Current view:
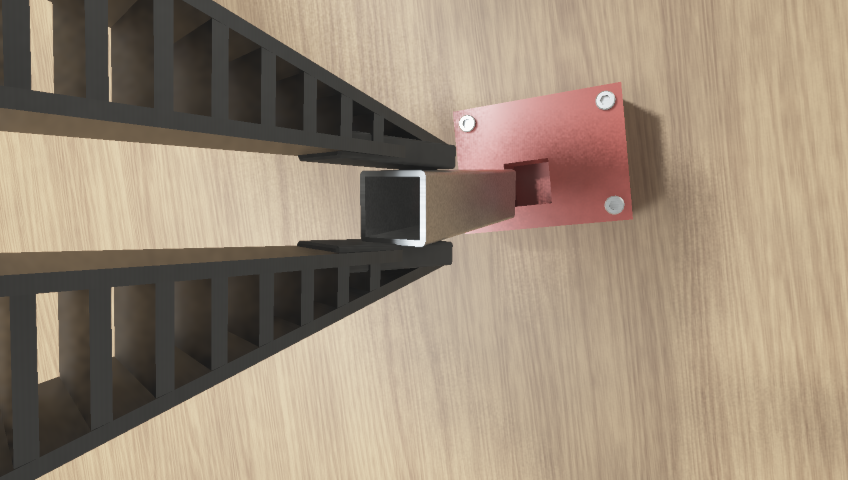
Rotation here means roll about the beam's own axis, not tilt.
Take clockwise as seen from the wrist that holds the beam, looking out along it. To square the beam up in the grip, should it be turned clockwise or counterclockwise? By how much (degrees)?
0°
